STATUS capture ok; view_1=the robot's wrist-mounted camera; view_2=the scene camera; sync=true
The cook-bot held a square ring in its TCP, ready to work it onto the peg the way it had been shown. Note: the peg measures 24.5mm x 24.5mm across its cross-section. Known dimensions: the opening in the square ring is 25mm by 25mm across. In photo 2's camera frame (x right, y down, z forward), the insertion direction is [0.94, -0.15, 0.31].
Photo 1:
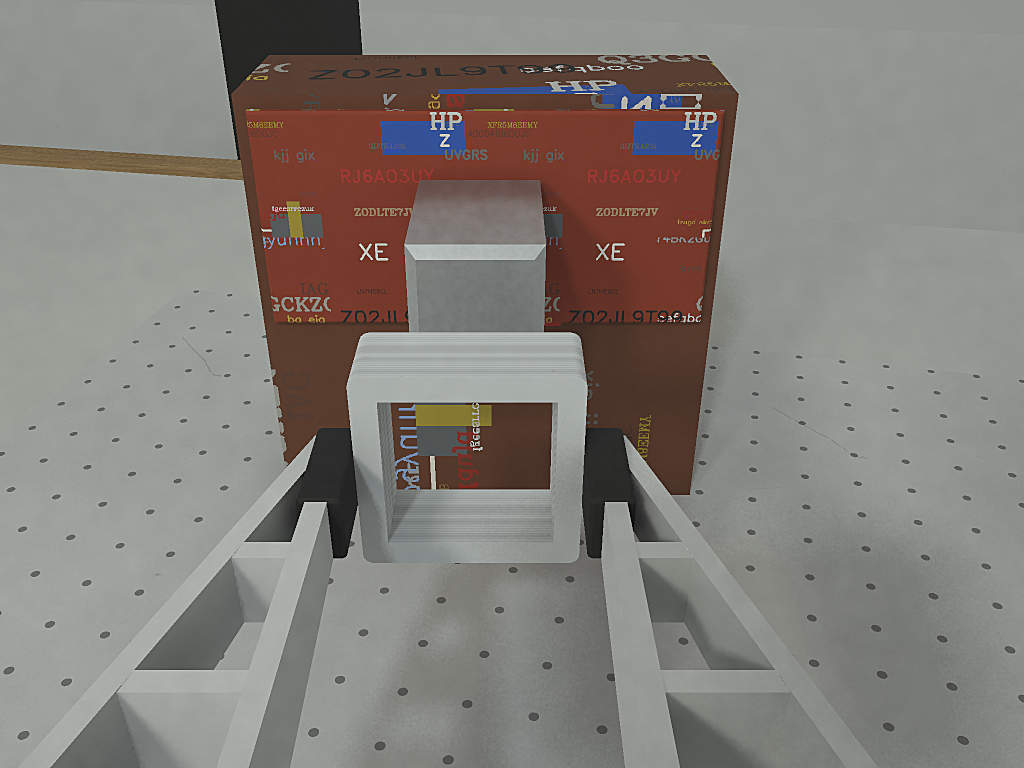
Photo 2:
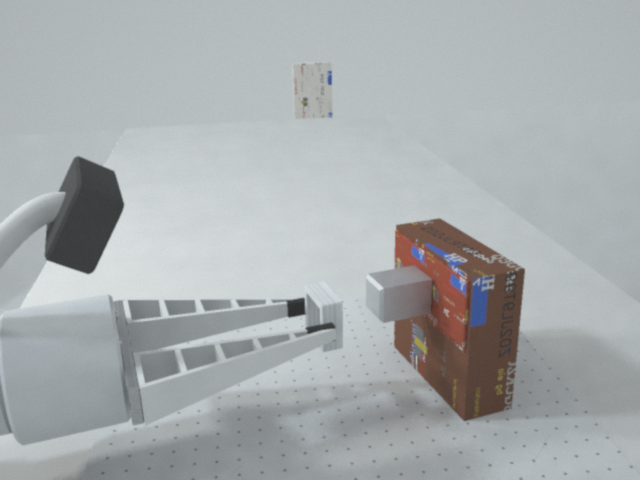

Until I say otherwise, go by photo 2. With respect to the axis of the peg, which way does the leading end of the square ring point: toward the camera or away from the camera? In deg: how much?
0°
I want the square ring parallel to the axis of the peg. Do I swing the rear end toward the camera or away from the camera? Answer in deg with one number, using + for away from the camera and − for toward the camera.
0
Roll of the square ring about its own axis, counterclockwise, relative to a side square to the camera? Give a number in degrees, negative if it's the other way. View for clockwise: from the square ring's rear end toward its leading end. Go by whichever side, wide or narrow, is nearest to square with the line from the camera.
-29
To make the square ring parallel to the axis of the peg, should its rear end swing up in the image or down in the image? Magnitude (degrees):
0°
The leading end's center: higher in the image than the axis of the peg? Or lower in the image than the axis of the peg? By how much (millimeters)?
Lower, 5.1 mm
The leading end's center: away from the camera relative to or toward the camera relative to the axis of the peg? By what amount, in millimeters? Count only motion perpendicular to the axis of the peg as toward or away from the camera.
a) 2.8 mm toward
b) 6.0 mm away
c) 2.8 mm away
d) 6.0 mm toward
c
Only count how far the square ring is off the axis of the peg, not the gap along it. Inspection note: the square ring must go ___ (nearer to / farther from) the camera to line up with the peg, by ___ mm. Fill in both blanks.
Nearer to, 2.8 mm
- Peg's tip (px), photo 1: (475, 313)
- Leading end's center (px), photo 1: (472, 425)
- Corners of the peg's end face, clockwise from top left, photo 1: (415, 260), (534, 260), (532, 363), (420, 363)
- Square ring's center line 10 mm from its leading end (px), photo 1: (469, 462)
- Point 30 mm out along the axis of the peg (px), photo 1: (470, 402)
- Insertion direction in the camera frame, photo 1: [0.00, -0.51, 0.86]
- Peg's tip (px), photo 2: (372, 298)
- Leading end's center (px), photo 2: (333, 314)
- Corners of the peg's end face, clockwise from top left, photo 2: (366, 278), (379, 290), (379, 319), (366, 306)
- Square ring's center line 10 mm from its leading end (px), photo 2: (318, 317)
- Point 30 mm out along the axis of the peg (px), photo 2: (329, 306)
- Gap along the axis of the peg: 27.3 mm
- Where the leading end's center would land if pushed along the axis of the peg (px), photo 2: (372, 306)
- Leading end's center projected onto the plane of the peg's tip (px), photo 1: (476, 342)
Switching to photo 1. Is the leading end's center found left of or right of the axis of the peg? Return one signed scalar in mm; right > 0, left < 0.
0.4
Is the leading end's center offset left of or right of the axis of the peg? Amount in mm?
Right, 0.4 mm
